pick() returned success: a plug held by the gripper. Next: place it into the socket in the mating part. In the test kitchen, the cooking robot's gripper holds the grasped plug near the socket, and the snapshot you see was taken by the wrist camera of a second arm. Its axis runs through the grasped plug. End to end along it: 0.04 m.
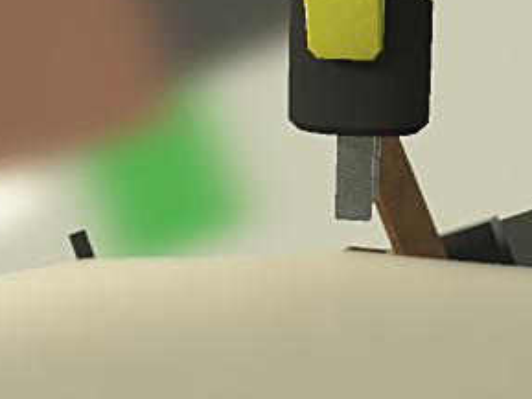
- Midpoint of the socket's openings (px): [358, 258]
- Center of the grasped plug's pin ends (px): [357, 210]
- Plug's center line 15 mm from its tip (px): [360, 130]
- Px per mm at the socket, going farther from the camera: 1.4
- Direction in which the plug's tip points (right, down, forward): [-0.02, 0.99, 0.12]
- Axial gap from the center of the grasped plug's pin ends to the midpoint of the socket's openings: 0.0098 m
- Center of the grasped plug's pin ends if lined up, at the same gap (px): [359, 208]
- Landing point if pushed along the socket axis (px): [356, 261]

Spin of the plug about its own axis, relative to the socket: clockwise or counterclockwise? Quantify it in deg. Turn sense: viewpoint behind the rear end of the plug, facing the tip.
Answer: 10° counterclockwise

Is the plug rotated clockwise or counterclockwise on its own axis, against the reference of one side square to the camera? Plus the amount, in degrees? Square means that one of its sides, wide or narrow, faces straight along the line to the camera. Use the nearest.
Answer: 6° clockwise

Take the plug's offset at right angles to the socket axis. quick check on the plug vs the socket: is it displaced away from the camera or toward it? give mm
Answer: toward the camera, 2.0 mm

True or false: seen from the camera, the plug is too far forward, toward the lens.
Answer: True

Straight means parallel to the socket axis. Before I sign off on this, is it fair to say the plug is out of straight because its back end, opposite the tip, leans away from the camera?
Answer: No

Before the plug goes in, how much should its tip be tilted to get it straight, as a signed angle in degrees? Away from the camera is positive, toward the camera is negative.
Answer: -4°

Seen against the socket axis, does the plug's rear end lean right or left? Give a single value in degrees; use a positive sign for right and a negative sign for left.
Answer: 1
